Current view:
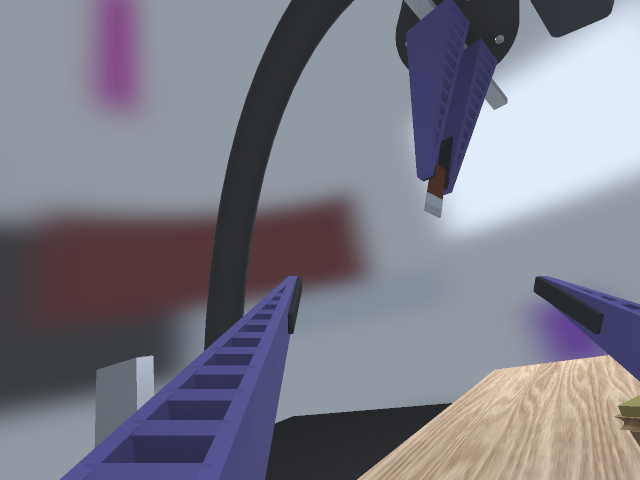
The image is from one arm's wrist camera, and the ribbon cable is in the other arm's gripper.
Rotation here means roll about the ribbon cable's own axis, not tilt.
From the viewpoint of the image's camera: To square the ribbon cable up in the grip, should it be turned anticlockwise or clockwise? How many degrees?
14° clockwise
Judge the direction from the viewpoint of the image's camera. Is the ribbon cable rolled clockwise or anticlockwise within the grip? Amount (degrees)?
14° anticlockwise
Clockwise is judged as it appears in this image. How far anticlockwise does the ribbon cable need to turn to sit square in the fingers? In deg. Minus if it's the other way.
-14
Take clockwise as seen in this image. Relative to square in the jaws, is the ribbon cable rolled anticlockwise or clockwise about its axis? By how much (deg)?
14° anticlockwise
